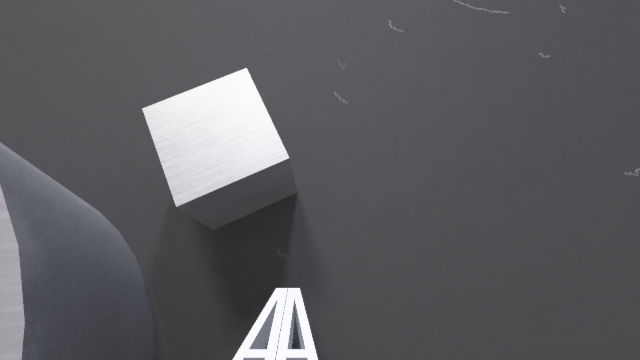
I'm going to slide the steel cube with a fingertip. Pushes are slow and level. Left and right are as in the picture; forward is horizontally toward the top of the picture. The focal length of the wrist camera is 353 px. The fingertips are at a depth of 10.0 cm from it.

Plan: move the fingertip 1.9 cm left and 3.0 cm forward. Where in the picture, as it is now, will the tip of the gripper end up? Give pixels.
(230, 194)

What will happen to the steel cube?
It slides, and turns clockwise by about 15° (seen from above).

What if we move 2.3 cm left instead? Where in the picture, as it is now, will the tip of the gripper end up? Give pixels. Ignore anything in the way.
(206, 294)
